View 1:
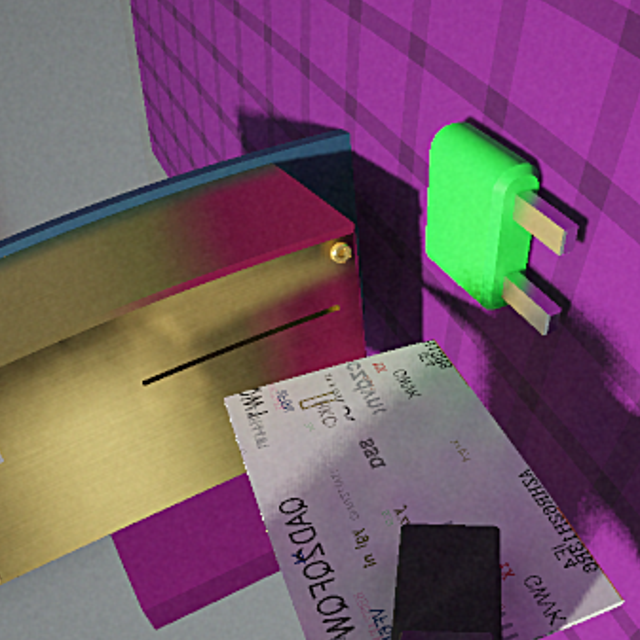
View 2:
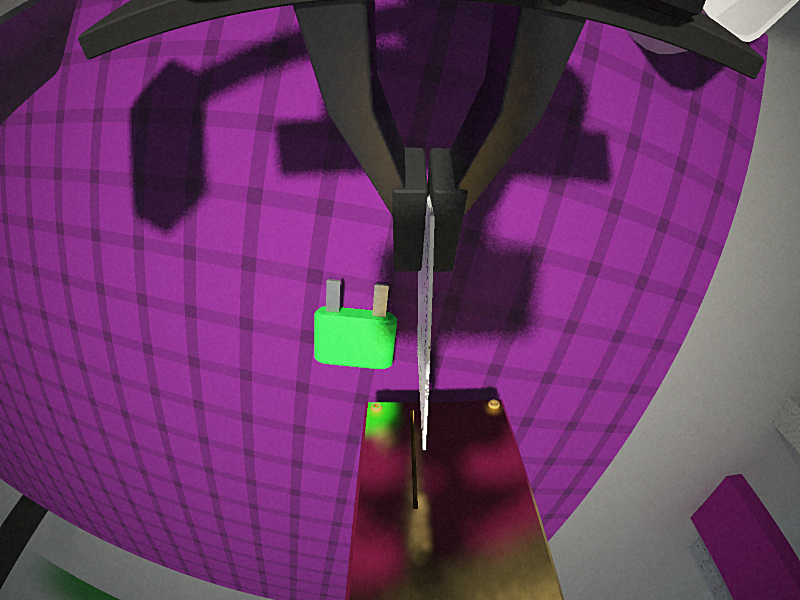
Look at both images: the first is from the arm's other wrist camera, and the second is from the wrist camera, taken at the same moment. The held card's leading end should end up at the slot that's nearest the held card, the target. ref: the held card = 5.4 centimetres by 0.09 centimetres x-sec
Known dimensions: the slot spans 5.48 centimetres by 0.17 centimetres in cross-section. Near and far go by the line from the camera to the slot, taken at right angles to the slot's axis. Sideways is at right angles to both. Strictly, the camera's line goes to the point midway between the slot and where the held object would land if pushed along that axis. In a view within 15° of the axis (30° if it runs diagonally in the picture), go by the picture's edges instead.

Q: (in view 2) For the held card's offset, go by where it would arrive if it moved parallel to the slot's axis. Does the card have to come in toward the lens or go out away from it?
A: in
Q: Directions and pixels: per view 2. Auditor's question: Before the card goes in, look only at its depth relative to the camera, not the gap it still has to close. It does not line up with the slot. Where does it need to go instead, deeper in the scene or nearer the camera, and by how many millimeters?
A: Nearer the camera, 15 mm
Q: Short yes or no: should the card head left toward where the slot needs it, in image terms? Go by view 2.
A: Yes
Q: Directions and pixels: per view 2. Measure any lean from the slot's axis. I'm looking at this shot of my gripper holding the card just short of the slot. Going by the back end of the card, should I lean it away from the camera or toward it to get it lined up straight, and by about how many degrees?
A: Away from the camera, 10°
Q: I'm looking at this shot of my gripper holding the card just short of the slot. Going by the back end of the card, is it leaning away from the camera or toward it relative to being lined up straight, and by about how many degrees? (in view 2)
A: Toward the camera, 10°
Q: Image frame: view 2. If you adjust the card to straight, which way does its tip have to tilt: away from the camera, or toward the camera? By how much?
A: Toward the camera, 10 degrees
